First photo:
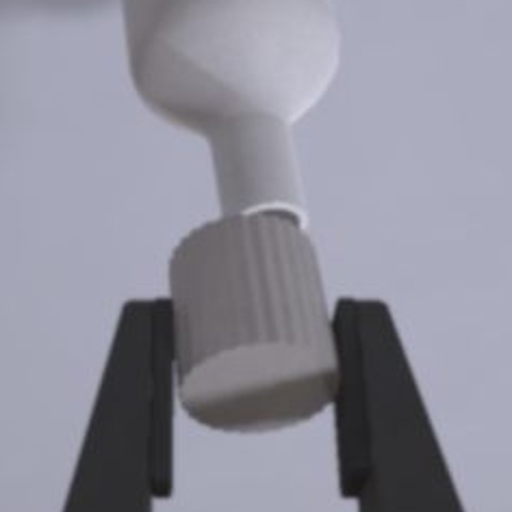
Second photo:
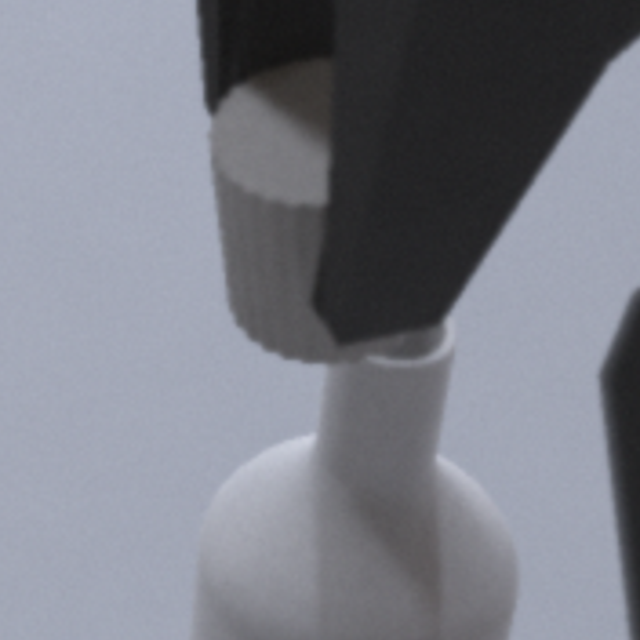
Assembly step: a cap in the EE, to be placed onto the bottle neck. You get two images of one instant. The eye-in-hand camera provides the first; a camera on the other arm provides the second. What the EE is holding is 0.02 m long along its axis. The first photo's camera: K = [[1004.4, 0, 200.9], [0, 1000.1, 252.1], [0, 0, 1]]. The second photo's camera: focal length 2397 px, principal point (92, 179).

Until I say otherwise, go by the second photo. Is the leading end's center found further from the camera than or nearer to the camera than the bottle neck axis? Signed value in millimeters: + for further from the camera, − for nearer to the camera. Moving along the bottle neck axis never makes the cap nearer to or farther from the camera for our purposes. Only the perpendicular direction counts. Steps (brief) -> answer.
The second photo: leading end at (331, 289), bottle neck at (394, 326)
The first photo: leading end at (241, 264), bottle neck at (266, 227)
Let g be the gap along the axis, d the offset away from the second photo's camera, and s the offset to the right in the second photo
s ≈ -6.4 mm
In the second photo it looks 2.5 mm out along the axis: 0.78 g + 0.63 d + 0.01 s = 2.5
In the first photo it looks -4.0 mm across the axis (right is positive): 0.78 d - 0.62 s = -4.0
Solving: g = 11.5 mm, d = -10.2 mm
Answer: -10.2
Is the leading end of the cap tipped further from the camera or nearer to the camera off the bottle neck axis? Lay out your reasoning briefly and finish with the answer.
If it were straight, the cap would be seen about 52° from end-on
It's seen about 45° from end-on
Its rear end leans 52 - 45 = 7° nearer to the camera, so its leading end points further from the camera
Answer: further
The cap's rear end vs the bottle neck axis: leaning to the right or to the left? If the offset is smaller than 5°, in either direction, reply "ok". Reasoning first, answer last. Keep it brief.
Leading end at (331, 289)
10 mm back along its center line: (324, 210)
If it were straight, that would be at (342, 202)
The difference has a component of 16.3 px to the left
At about 11.19 px/mm, that's 16.3 / 11.19 = 1.5 mm
Its rear end leans asin(1.5 / 10) = 9° that way, so its leading end points to the right
Answer: left
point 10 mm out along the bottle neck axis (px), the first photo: (277, 287)
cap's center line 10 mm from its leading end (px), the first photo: (250, 325)
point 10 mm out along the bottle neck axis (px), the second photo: (406, 246)
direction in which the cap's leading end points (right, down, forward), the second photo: [0.12, 0.73, 0.67]
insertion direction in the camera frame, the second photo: [-0.04, 0.80, 0.59]
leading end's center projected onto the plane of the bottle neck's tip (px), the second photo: (318, 383)
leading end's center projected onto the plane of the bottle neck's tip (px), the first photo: (229, 191)
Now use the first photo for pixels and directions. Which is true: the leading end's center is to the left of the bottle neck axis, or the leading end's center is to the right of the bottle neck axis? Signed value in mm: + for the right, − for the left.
-4.1
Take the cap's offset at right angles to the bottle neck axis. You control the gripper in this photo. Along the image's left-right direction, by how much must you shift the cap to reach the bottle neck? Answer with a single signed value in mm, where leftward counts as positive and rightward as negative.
-4.1 mm
